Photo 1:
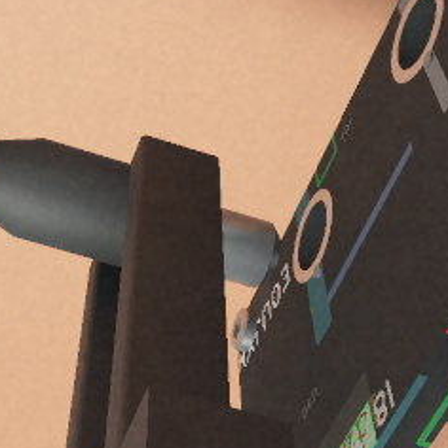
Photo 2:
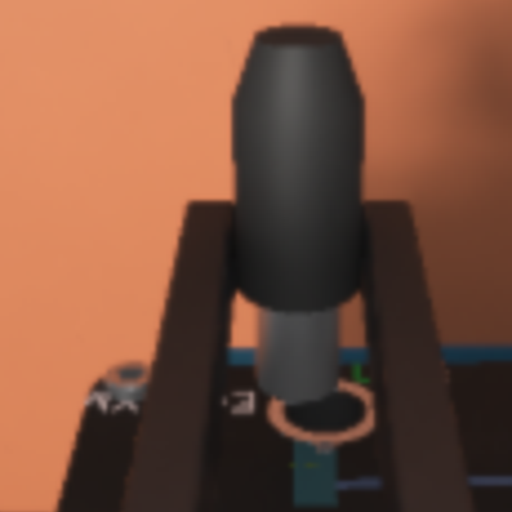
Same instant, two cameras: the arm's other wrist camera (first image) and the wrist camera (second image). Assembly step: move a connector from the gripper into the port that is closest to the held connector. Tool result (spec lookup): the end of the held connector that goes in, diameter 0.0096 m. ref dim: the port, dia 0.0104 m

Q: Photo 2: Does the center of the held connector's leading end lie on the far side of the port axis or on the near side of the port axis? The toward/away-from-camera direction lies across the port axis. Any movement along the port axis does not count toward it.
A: Near side
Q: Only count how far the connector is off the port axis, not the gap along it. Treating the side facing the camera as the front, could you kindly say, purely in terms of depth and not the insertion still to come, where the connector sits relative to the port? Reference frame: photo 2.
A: In front of it
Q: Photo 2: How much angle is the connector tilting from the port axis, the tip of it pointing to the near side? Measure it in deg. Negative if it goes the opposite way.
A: +1
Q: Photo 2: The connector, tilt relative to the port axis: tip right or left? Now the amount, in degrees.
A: Left, 1°
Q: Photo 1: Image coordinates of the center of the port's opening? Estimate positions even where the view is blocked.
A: (312, 235)
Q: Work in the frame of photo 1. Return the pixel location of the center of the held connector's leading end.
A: (271, 257)
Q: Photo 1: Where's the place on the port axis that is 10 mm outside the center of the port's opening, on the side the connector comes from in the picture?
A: (246, 217)
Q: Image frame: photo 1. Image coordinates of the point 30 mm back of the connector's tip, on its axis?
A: (67, 198)
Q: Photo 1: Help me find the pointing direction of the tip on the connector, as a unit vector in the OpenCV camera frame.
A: [0.95, 0.29, 0.14]
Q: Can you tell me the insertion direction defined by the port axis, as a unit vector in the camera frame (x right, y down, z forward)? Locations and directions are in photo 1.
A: [0.95, 0.28, 0.14]
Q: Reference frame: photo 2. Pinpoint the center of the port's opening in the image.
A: (325, 410)
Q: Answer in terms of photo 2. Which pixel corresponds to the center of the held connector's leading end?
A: (298, 389)
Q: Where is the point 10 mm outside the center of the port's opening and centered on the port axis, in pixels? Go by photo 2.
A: (325, 339)
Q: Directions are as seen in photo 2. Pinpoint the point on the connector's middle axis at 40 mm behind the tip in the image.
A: (298, 58)
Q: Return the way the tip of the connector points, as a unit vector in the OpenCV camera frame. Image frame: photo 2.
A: [0.00, 0.92, 0.39]
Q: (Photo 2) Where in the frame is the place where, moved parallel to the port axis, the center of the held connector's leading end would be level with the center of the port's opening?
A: (298, 426)
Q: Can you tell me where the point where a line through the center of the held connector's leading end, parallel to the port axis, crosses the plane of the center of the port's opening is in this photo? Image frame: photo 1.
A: (306, 267)
